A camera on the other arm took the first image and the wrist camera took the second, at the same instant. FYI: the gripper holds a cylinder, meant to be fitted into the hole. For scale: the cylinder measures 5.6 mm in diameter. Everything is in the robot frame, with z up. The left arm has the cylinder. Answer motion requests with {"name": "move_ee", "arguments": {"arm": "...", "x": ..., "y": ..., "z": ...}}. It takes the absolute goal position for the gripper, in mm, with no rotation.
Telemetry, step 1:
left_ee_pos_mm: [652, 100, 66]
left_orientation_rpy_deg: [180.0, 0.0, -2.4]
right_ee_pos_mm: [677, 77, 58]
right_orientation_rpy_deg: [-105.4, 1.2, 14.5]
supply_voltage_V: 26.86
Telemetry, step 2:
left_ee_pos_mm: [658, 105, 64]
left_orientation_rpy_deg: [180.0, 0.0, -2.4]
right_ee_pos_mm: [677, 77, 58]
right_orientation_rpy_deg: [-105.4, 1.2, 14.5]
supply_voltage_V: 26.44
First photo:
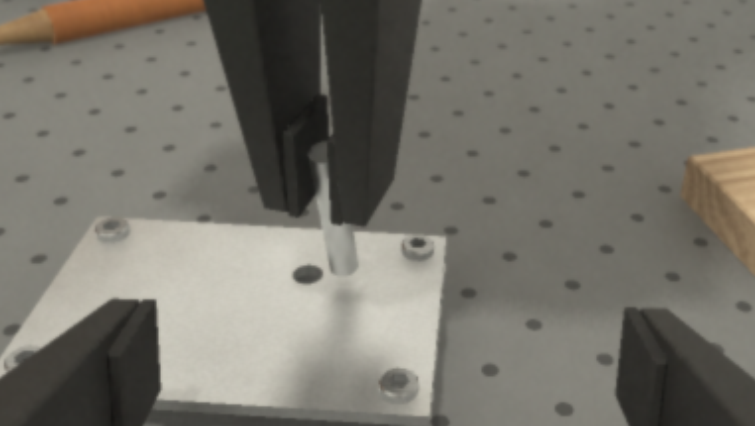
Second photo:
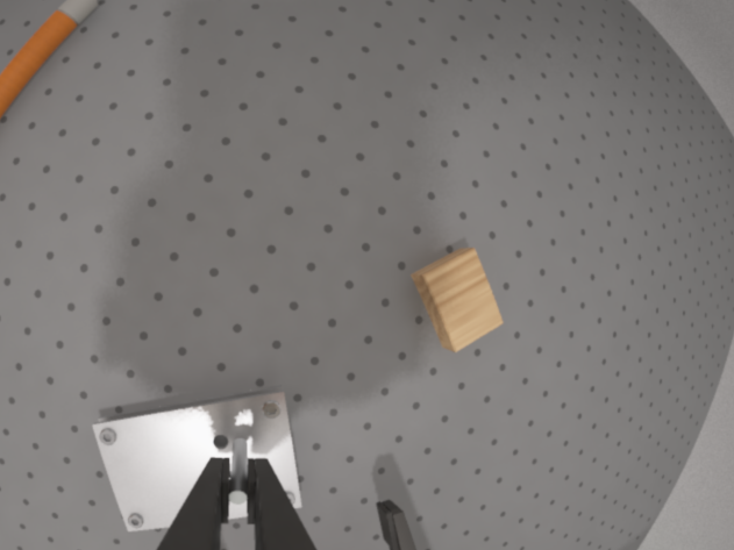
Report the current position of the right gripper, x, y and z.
[677, 77, 58]
